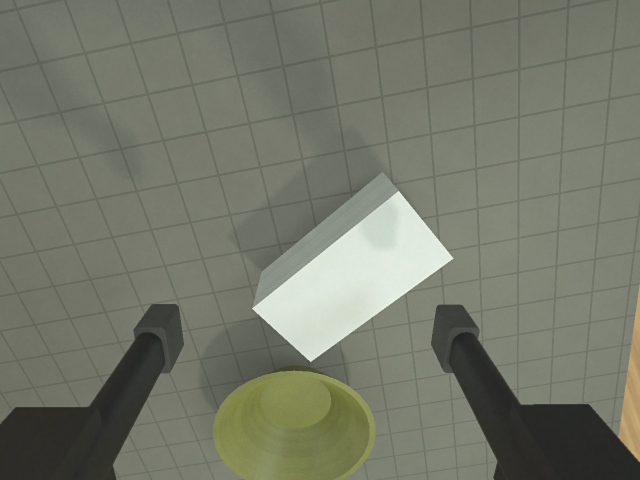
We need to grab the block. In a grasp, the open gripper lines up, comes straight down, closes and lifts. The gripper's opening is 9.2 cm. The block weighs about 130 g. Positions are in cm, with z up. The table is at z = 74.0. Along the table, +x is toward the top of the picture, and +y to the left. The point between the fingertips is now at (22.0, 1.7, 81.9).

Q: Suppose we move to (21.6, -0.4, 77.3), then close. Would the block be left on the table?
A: No.
